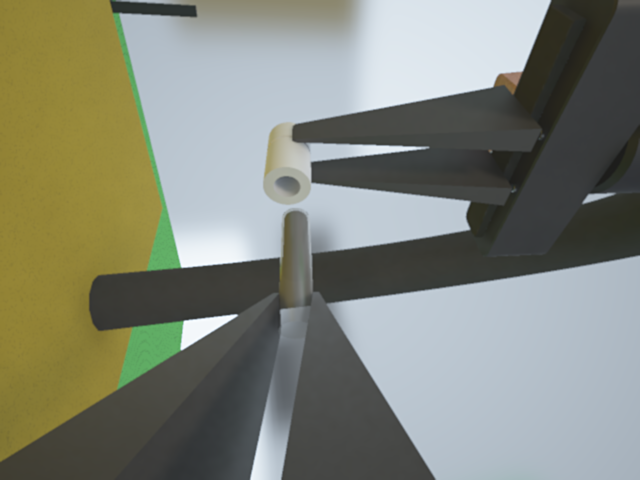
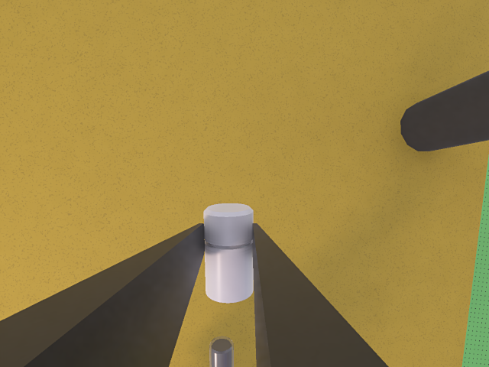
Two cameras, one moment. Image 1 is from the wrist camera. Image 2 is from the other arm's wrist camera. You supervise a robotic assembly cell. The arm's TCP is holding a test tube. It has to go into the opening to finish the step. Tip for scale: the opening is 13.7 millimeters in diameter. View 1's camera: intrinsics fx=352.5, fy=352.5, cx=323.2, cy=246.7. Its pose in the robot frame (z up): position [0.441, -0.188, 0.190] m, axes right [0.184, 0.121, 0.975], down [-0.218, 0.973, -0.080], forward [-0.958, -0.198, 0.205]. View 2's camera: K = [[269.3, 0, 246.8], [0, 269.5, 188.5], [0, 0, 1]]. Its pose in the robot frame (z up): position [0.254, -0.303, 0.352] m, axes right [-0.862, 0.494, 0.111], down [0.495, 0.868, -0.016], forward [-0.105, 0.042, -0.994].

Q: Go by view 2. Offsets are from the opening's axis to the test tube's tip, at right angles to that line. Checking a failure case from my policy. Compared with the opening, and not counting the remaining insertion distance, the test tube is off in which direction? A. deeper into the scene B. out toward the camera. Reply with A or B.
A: B

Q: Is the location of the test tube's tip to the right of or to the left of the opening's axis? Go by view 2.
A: left

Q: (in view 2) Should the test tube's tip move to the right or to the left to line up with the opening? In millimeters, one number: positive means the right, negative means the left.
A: +5

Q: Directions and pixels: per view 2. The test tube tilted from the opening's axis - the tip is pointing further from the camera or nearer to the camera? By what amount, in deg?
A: further, 1°

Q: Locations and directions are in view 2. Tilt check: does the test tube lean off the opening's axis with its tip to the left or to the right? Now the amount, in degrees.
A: 0°

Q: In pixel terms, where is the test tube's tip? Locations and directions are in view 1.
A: (295, 217)

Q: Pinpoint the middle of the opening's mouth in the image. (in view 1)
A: (287, 186)

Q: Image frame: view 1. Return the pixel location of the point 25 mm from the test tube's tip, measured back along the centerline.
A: (296, 260)

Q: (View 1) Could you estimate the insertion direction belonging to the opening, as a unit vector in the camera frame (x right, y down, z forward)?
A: [-0.04, -0.75, 0.66]

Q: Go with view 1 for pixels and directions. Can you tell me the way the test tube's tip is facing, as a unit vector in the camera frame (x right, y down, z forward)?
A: [-0.05, -0.75, 0.66]

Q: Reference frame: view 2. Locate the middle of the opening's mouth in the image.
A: (229, 289)

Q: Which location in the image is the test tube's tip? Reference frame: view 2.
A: (221, 343)

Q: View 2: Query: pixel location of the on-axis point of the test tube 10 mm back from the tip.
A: (221, 361)

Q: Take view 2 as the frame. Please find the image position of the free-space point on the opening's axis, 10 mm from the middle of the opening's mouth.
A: (229, 307)

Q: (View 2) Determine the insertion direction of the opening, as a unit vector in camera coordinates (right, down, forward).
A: [0.00, -0.99, -0.15]

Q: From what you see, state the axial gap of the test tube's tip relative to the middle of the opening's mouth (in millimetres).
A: 27 mm

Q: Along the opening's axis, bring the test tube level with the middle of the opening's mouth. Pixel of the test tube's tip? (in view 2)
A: (220, 295)

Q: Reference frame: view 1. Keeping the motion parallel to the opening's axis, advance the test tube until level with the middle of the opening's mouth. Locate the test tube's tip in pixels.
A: (296, 179)

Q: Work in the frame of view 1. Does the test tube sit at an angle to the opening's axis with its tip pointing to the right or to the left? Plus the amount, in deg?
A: left, 1°
